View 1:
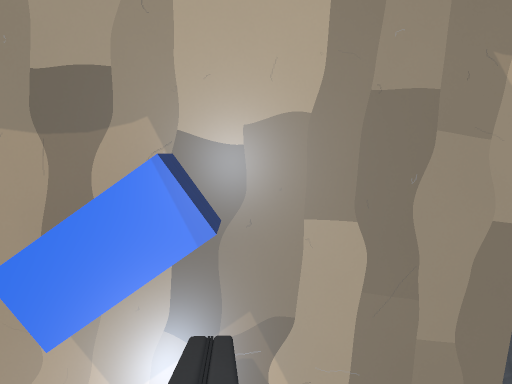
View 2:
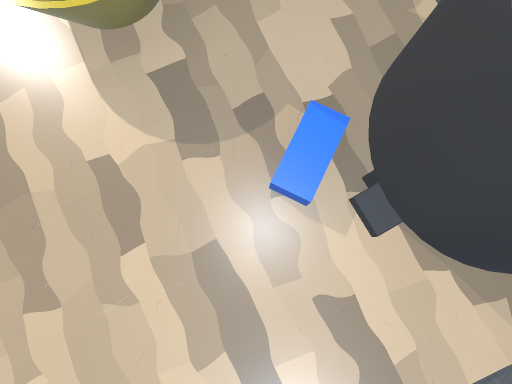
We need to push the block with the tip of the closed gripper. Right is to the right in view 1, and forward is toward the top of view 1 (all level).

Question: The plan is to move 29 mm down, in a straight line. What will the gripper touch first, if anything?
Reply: The table

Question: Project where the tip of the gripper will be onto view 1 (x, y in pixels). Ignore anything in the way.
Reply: (219, 322)

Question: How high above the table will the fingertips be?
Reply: -20 mm
